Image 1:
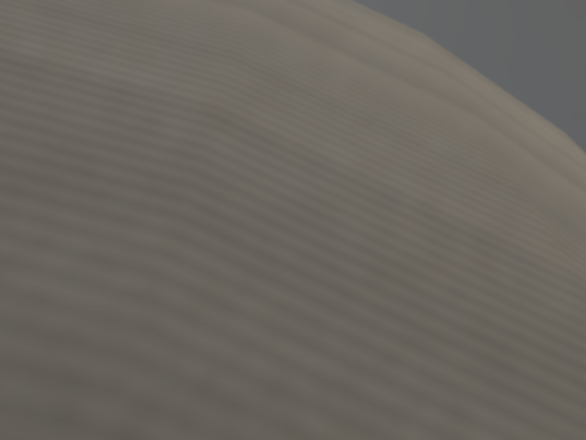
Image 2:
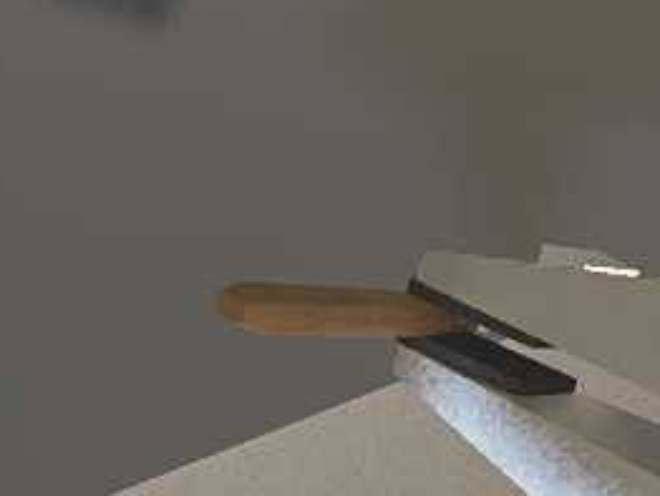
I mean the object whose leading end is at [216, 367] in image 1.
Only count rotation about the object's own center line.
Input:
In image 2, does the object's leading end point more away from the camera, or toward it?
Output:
Toward
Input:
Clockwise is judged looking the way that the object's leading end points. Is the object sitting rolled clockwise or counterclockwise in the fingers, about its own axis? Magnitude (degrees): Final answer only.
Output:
Counterclockwise, 5 degrees
